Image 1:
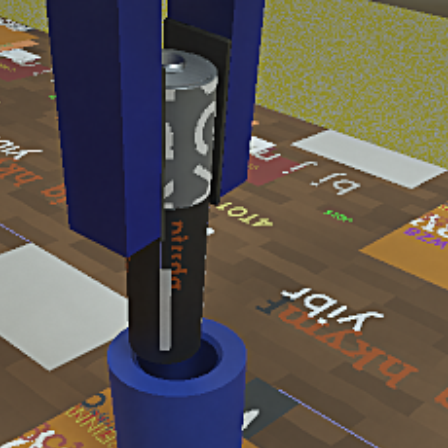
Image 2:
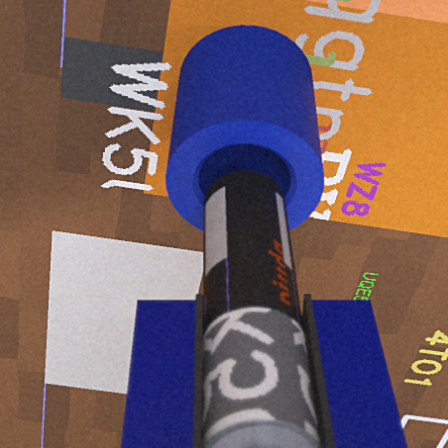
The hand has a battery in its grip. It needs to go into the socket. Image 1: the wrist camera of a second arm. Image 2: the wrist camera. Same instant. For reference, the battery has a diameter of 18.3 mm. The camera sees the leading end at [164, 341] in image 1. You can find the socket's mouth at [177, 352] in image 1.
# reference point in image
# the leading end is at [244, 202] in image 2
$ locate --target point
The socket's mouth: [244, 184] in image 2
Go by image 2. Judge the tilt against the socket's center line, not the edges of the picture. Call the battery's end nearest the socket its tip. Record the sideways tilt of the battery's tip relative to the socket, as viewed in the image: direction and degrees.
Left, 3°
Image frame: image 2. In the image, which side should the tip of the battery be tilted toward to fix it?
Right
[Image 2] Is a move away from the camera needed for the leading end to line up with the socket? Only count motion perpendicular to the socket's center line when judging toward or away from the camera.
no
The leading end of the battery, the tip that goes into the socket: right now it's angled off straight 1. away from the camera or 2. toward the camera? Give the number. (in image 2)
1
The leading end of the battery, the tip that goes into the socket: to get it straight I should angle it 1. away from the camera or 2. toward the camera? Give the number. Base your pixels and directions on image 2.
2
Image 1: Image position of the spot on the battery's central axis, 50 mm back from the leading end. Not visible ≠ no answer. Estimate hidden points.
[167, 146]
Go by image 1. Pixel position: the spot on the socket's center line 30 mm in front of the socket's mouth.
[174, 242]
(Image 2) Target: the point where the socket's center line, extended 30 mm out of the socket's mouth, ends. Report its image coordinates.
[243, 286]
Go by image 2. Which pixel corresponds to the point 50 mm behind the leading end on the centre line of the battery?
[256, 381]
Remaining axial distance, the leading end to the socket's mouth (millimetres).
1.9 mm
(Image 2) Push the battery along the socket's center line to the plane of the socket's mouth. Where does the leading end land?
[244, 197]
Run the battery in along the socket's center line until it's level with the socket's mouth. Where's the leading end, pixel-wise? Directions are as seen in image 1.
[165, 347]
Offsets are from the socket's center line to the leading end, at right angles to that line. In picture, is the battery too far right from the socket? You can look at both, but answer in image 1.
No
